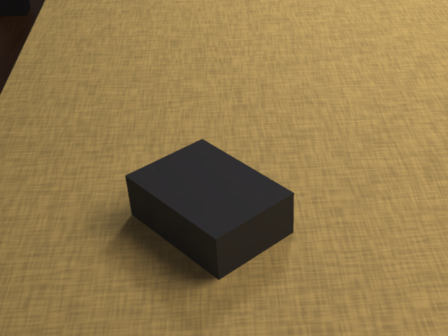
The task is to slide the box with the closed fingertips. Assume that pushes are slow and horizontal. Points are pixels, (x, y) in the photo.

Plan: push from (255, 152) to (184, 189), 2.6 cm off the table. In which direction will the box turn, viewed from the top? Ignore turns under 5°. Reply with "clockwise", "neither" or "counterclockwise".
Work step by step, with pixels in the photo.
In the photo, it goes mostly left.
The center of mass is at (209, 204). Projected to the push's height, it's at (208, 190).
The push's line passes above the center of mass.
Pushing left, above the center of mass, turns it counterclockwise.
Answer: counterclockwise
